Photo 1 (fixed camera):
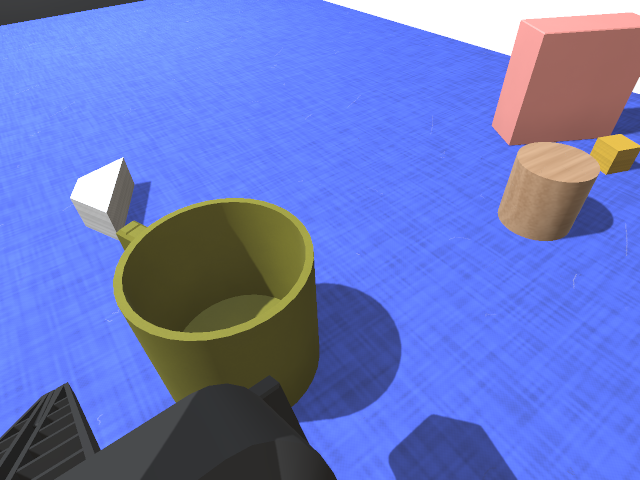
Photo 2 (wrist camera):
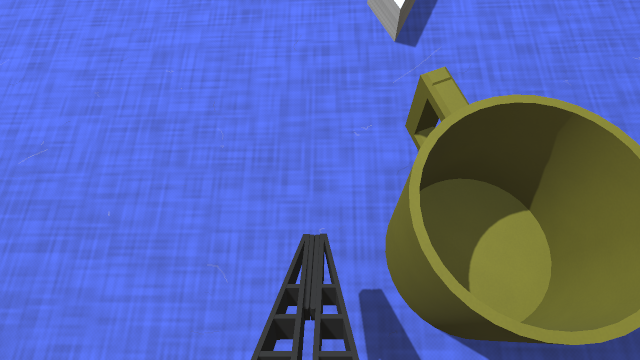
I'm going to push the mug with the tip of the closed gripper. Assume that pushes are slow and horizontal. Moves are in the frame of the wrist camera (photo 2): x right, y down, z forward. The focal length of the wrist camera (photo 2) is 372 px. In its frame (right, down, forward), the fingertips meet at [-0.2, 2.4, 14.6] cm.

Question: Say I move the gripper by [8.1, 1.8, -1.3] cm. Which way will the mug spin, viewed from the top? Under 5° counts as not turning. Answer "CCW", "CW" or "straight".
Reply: CCW

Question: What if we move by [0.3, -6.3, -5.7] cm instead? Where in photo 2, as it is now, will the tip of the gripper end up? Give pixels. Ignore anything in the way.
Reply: [324, 17]

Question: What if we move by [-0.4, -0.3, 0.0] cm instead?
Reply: [306, 233]

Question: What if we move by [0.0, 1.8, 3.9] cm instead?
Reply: [316, 262]

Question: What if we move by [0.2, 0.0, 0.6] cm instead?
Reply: [320, 237]
